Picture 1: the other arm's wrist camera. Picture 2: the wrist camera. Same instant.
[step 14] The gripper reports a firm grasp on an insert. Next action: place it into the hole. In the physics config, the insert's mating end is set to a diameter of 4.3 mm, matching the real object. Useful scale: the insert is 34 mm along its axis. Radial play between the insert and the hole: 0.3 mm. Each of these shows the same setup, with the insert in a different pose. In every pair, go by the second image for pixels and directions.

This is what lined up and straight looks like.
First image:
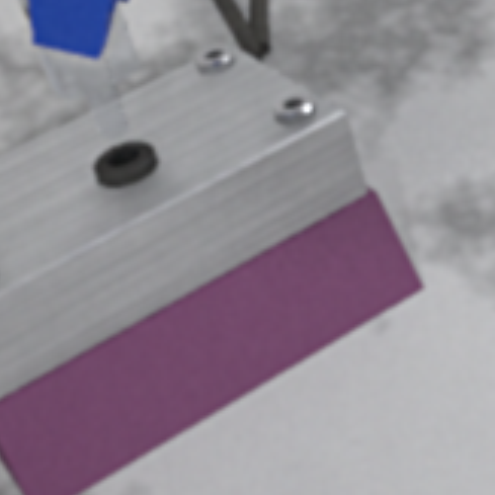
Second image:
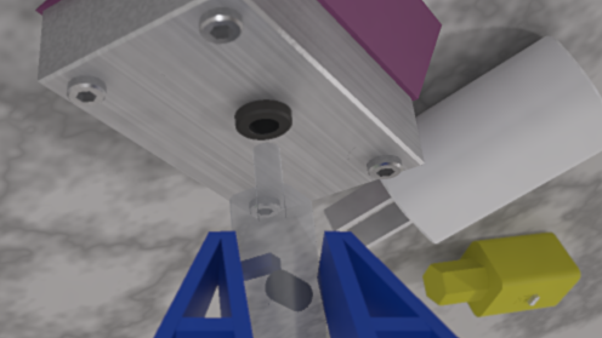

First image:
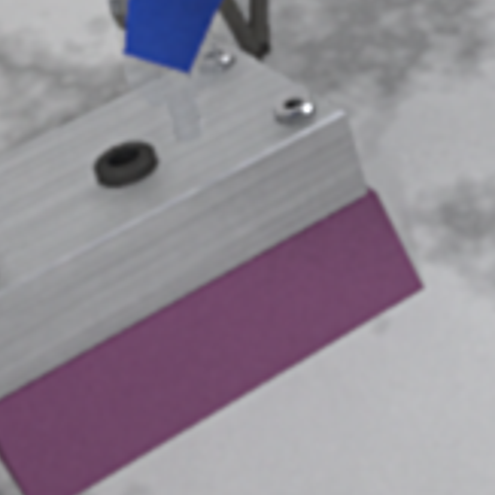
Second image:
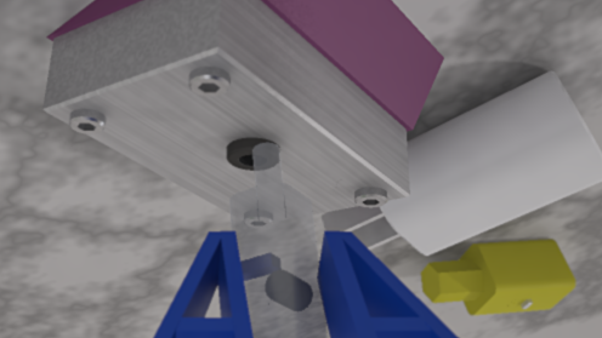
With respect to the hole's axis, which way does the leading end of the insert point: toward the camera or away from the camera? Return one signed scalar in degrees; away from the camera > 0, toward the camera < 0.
+5.0
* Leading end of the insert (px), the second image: [266, 149]
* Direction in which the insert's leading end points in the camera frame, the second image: [0.00, -0.85, 0.52]
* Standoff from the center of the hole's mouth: 3 mm

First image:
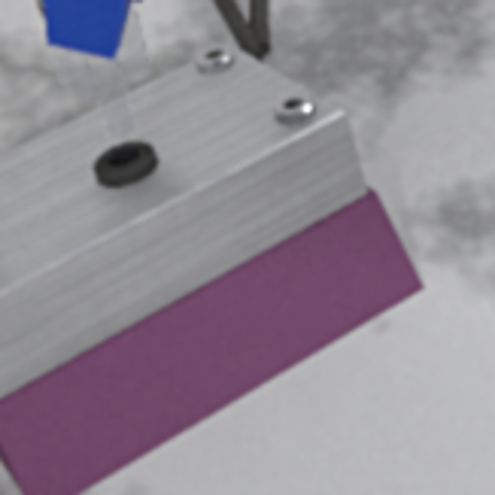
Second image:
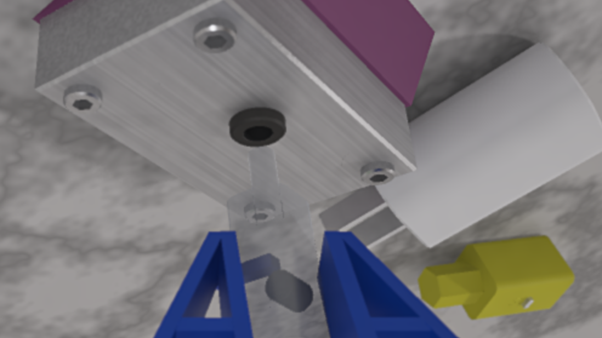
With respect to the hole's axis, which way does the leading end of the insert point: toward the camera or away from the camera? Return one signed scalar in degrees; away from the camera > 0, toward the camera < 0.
+3.2
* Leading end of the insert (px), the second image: [261, 153]
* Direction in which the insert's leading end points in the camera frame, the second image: [-0.03, -0.82, 0.58]
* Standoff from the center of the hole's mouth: 4 mm
